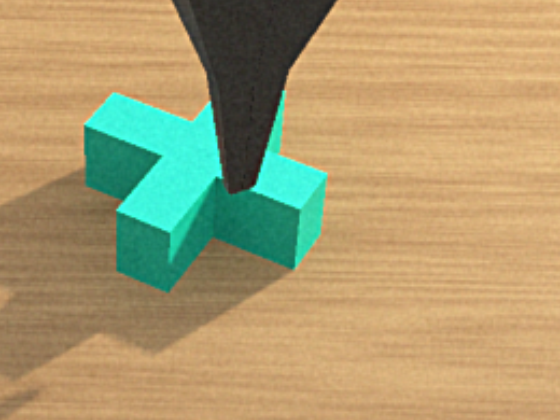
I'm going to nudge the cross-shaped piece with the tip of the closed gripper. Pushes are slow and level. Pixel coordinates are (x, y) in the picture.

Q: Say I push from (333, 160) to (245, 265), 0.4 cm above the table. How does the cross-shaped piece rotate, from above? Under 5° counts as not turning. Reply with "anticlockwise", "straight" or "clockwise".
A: clockwise
